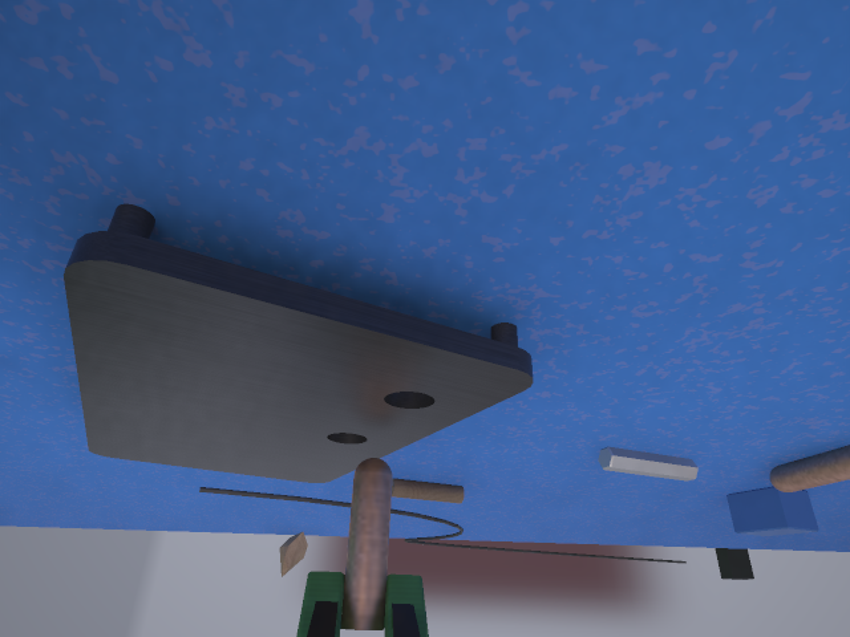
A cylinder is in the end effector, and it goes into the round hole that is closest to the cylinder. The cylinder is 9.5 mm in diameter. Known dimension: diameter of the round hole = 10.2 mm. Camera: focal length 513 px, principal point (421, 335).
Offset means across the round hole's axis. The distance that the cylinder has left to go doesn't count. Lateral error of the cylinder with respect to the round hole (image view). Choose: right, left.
Right
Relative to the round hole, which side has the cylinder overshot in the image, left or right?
Right
